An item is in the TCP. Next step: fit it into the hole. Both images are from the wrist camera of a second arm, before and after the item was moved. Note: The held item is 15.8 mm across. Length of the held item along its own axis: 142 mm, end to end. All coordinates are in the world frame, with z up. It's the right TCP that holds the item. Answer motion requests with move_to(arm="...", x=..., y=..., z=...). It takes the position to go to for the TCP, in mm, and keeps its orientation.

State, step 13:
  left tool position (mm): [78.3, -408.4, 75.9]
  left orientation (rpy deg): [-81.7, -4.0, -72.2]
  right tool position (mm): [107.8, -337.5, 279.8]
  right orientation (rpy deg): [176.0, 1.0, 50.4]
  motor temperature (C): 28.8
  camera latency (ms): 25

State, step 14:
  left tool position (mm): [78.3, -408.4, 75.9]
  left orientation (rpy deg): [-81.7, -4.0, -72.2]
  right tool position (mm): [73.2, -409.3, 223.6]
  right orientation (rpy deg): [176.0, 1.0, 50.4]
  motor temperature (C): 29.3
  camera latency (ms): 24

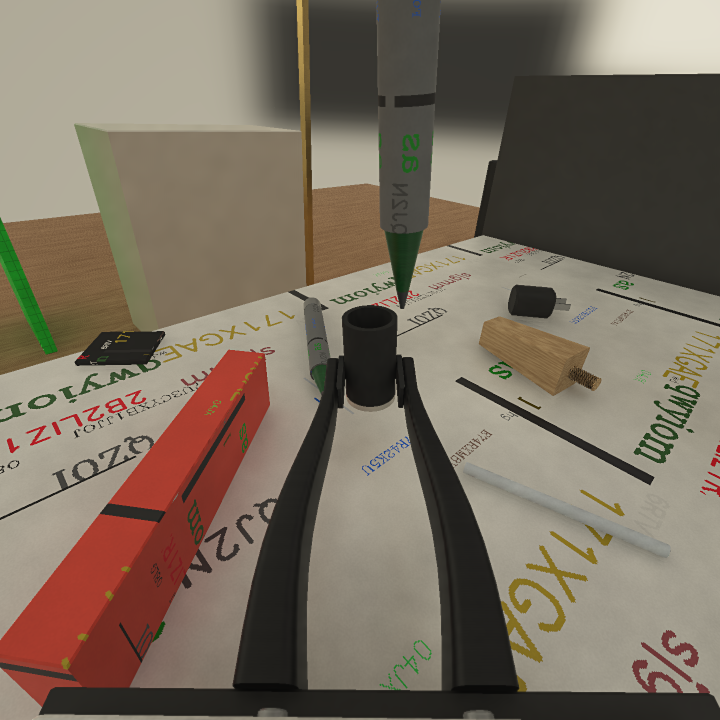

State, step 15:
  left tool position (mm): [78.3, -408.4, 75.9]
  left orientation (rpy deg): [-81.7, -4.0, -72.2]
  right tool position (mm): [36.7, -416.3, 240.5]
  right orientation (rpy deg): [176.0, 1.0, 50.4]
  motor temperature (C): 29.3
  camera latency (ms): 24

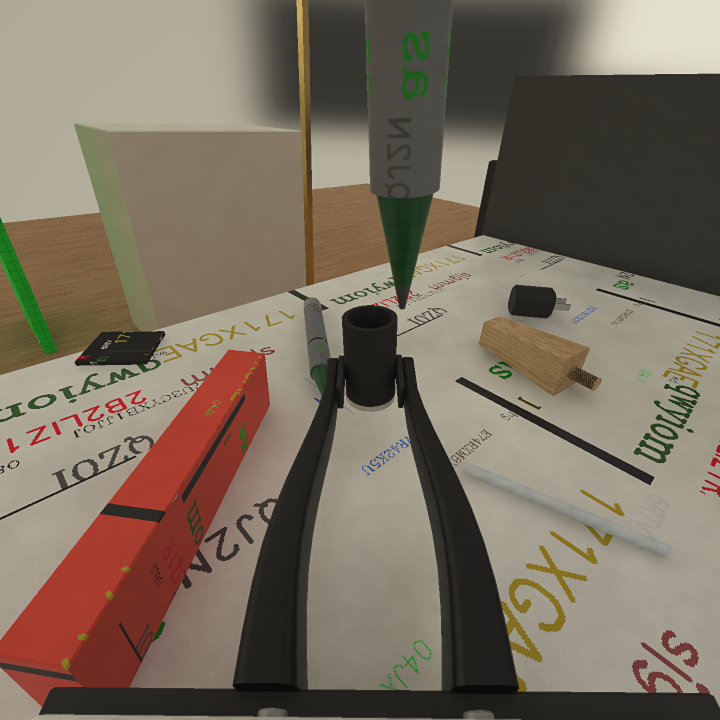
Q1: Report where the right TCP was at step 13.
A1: [107.8, -337.5, 279.8]

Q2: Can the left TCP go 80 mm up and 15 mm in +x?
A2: move_to(arm="left", x=93.3, y=-408.4, z=155.9)
